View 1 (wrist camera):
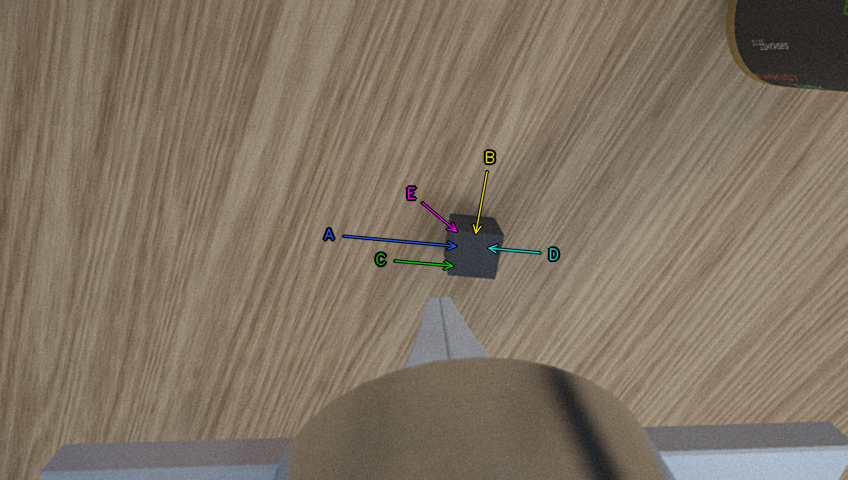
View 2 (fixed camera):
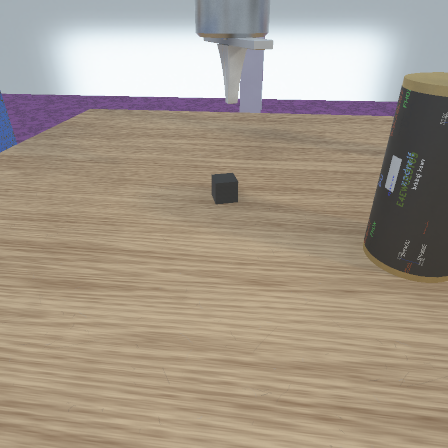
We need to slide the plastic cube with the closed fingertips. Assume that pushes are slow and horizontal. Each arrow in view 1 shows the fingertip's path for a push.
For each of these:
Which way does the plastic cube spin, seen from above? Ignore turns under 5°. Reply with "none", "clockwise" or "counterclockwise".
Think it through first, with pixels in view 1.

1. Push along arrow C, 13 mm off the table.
Center of mass: (471, 245)
Path: (394, 260) to (452, 265)
Looking along the push, its line passes 10 mm right of the center of mass.
Pushing on the right turns it counterclockwise.
Answer: counterclockwise
